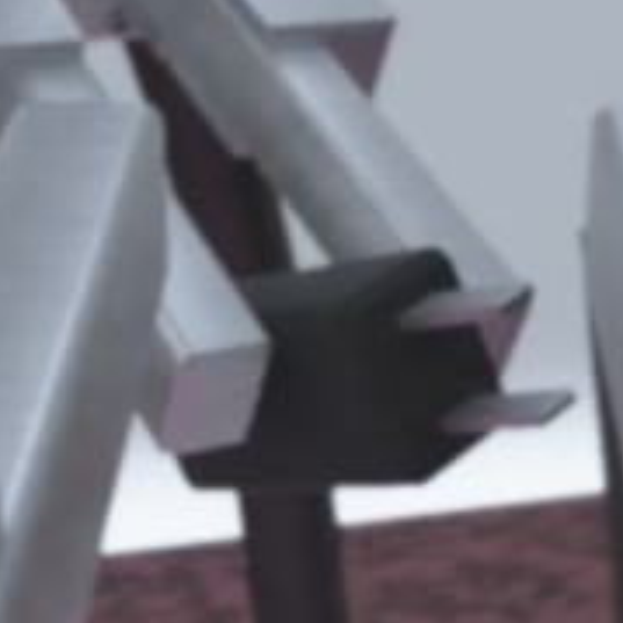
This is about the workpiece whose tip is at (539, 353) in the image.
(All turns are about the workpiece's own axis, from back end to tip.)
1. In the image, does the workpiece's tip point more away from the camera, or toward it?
Toward

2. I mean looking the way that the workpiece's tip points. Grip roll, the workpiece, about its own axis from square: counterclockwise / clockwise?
Clockwise
